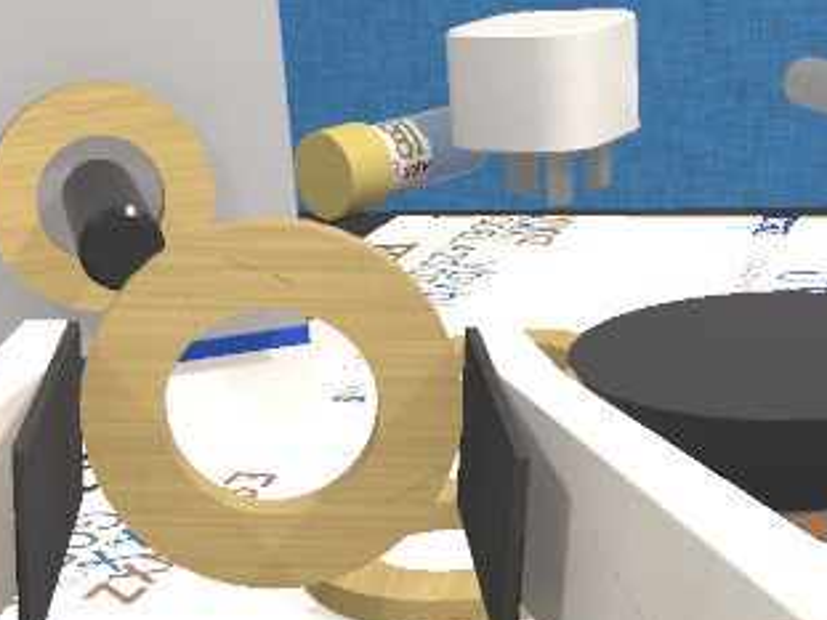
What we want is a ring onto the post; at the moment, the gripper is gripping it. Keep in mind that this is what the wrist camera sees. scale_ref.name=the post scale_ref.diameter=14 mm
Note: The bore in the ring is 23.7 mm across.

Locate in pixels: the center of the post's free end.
(122, 250)
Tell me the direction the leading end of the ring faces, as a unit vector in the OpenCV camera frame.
[0.01, -0.31, 0.95]
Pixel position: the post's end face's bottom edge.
(123, 285)
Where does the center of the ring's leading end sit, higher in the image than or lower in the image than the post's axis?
higher
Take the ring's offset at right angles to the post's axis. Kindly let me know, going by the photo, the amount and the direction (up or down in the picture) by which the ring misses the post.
Up, 1.0 mm
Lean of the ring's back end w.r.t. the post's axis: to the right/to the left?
left
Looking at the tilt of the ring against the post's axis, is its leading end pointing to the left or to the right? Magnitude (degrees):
10° right
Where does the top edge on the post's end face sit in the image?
(121, 214)
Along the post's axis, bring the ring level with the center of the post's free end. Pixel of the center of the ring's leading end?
(179, 242)
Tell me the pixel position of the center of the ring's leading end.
(271, 400)
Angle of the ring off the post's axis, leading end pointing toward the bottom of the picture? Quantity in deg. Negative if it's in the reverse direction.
-1
